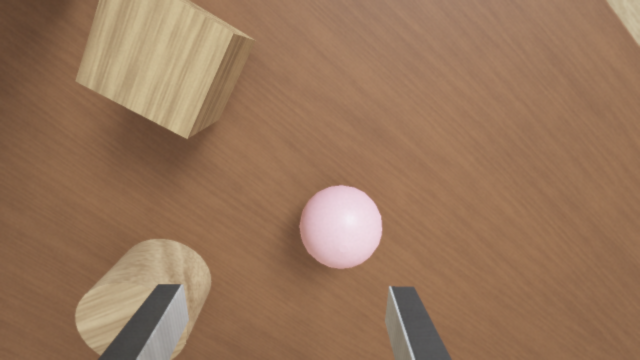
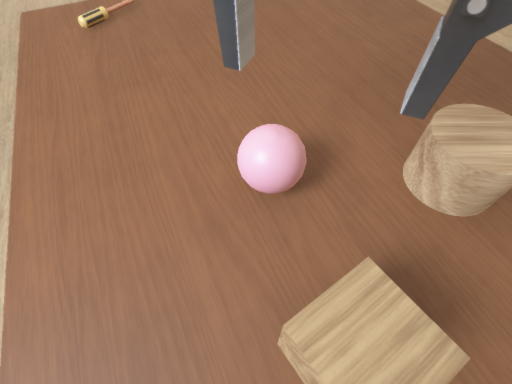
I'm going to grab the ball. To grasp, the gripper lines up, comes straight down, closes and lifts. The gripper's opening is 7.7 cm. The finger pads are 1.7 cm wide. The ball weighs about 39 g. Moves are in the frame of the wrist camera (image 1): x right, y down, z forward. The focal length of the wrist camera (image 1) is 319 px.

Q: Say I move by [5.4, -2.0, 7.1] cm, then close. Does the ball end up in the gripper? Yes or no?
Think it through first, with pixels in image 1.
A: Open fingertips: [325, 223] and [451, 225]
Their height above the table: 2.7 cm
Way in: a finger hits the ball at [325, 245].
Answer: No

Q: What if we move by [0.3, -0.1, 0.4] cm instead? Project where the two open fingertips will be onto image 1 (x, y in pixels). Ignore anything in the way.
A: [197, 295] and [391, 296]

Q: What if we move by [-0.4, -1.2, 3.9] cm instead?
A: [212, 249] and [363, 250]

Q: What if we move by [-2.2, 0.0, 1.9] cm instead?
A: [154, 284] and [328, 286]

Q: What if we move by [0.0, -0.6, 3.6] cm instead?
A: [216, 262] and [371, 264]

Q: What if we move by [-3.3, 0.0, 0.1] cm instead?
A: [102, 301] and [301, 303]

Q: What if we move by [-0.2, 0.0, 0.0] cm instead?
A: [181, 302] and [381, 304]

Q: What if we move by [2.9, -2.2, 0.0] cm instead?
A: [261, 245] and [461, 247]
